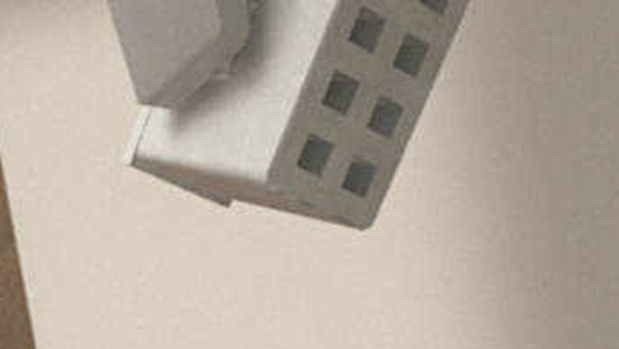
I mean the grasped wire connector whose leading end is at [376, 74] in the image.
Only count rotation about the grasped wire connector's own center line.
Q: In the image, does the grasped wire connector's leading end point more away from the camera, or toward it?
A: toward

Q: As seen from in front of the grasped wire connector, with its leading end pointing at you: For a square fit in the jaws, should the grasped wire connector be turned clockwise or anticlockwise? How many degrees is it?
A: anticlockwise, 14°
